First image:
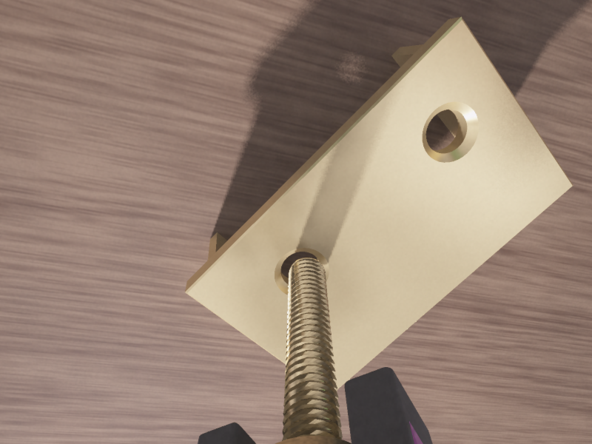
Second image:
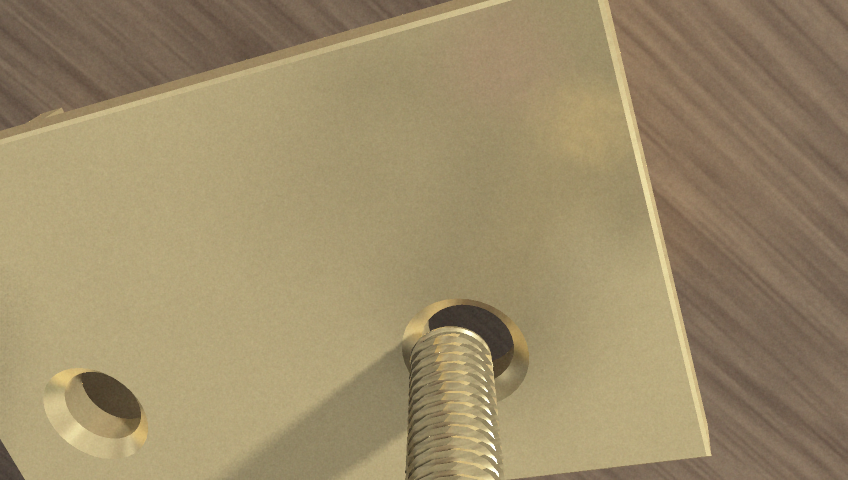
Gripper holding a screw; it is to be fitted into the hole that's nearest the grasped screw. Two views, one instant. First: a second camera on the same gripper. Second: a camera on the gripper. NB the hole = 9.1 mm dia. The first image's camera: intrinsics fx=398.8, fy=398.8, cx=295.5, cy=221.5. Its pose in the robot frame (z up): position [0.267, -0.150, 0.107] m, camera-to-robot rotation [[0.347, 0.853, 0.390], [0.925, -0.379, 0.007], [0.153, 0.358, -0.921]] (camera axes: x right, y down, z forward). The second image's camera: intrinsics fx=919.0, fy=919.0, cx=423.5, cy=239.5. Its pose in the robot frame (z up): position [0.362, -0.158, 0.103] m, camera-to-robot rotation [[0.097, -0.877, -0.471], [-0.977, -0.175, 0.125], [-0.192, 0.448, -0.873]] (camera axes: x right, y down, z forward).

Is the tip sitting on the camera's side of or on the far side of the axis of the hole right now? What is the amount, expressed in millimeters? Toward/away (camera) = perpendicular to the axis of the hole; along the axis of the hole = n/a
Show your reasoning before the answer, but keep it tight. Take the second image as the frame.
The second image: tip at (450, 359), hole at (464, 354)
The first image: tip at (307, 271), hole at (302, 273)
Let g be the gap along the axis, d the offset away from the second image's camera, and s the offset to the right in the second image
s ≈ -1.1 mm
In the second image it looks 0.8 mm out along the axis: 0.57 g + 0.82 d + 0.01 s = 0.8
In the first image it looks 0.1 mm out along the axis: 0.5 g - 0.86 d - 0.05 s = 0.1
Solving: g = 0.8 mm, d = 0.4 mm
=> 0.4 mm to the far side
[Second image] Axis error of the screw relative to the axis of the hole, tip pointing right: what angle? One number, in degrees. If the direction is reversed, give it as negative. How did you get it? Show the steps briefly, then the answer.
Tip at (450, 359)
10 mm back along its center line: (453, 425)
If it were straight, that would be at (431, 425)
The difference has a component of 20.9 px right
At about 11.78 px/mm, that's 20.9 / 11.78 = 1.8 mm
Its rear end leans asin(1.8 / 10) = 10° that way, so its tip points left
=> -10
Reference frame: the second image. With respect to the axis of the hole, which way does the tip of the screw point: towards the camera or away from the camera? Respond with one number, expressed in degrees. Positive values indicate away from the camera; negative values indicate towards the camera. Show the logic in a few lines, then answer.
Tip at (450, 359)
10 mm back along its center line: (453, 425)
If it were straight, that would be at (431, 425)
The difference has a component of 4.6 px towards the camera
At about 9.22 px/mm, that's 4.6 / 9.22 = 0.5 mm
Its rear end leans asin(0.5 / 10) = 3° that way, so its tip points away from the camera
=> 3
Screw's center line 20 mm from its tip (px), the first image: (309, 336)
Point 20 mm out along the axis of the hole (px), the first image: (321, 328)
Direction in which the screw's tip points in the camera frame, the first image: [0.01, -0.45, 0.89]
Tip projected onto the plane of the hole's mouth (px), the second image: (452, 354)
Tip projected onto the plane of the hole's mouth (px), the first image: (306, 270)
